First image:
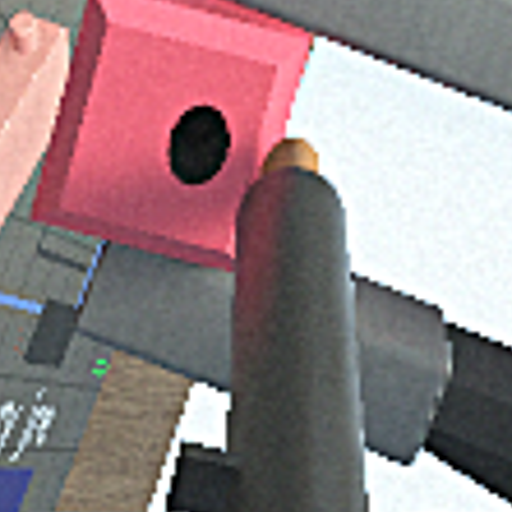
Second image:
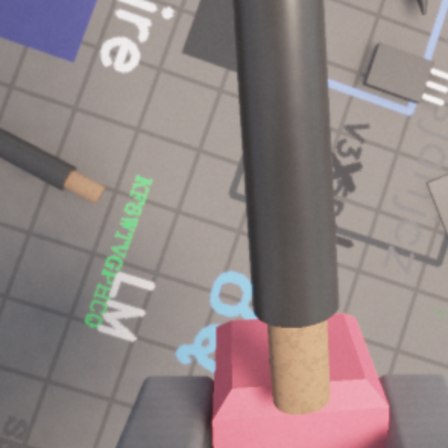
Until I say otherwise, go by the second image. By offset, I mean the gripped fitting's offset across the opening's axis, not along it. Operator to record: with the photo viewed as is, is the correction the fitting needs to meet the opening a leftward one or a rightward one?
Leftward
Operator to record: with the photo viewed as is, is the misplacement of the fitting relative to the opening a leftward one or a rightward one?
Rightward
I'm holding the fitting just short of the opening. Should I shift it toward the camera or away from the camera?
I should shift it away from the camera.
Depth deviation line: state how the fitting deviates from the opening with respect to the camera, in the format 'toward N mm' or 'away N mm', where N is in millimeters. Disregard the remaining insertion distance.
toward 7.9 mm
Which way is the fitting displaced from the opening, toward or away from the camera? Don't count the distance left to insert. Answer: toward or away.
toward
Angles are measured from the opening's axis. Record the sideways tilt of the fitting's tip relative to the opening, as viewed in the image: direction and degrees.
Right, 3°
